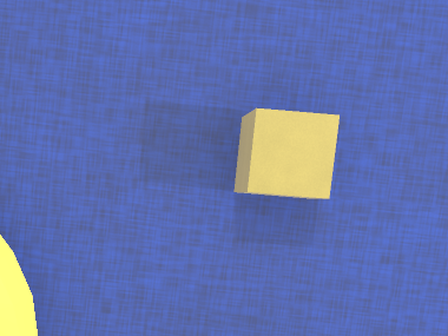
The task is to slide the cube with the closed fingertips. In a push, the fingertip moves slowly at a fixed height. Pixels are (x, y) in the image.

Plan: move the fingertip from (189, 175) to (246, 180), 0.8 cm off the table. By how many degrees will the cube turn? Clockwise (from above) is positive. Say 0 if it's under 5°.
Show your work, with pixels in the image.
In the image, it goes mostly right.
The center of mass is at (283, 156). Projected to the push's height, it's at (278, 157).
The push's line passes below the center of mass.
Pushing right, below the center of mass, turns it counterclockwise.
Answer: -17
